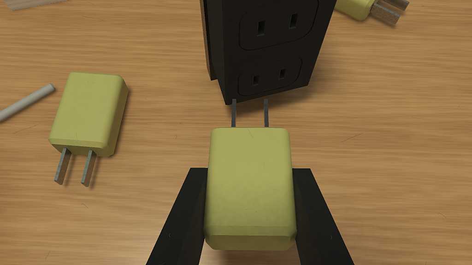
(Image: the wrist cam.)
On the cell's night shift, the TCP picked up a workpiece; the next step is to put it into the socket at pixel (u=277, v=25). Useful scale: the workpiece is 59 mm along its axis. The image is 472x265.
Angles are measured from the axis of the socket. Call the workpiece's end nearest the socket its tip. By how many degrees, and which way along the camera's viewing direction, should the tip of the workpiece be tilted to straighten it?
17° toward the camera
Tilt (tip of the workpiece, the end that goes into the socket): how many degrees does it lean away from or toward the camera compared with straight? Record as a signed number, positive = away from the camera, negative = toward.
17°
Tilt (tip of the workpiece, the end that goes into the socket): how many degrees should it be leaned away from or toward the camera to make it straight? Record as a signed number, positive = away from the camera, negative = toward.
-17°
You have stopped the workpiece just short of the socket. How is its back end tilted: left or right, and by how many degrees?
Left, 13°
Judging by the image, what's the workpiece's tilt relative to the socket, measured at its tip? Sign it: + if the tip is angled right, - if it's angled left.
13°
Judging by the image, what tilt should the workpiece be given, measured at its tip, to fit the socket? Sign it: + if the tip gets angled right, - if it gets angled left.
-13°
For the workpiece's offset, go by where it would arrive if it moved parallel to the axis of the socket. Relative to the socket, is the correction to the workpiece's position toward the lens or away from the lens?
Toward the lens
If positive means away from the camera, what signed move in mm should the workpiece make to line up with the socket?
-20.1 mm
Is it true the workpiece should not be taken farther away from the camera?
Yes
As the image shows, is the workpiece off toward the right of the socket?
No
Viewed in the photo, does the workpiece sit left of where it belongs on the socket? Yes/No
Yes
